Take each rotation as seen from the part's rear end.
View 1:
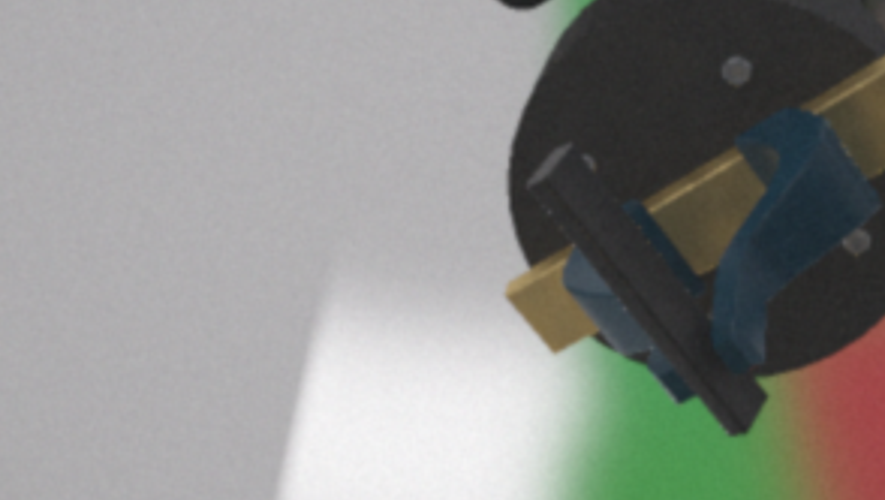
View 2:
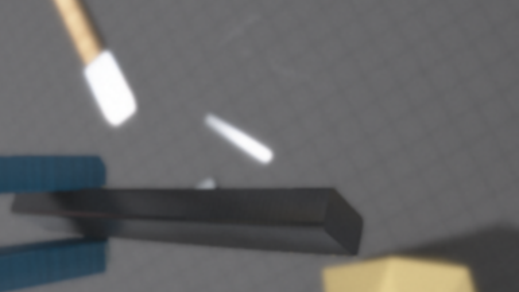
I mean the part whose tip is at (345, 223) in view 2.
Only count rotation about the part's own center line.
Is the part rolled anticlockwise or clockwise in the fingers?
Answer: Anticlockwise
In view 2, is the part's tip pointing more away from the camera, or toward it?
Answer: Toward
